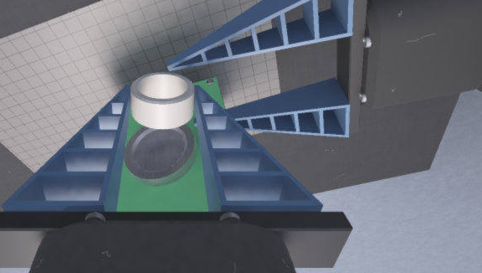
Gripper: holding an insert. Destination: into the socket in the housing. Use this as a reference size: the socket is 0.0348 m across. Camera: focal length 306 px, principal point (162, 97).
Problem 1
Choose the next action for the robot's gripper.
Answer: Swing the insert's back end 20° left and 5° toward the camera, pivoting on its leading end. Shift the insert 11 mm left and 20 mm away from the camera. Then guide it straight in.
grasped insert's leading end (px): (162, 110)
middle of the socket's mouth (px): (158, 146)
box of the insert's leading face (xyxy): [131, 95, 193, 128]
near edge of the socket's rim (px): (166, 166)
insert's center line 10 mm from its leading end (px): (162, 93)
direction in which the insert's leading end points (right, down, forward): [0.00, 0.86, 0.52]
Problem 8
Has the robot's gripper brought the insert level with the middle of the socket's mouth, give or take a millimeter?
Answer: no
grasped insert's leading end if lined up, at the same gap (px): (133, 97)
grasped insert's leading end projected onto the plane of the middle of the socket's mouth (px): (184, 161)
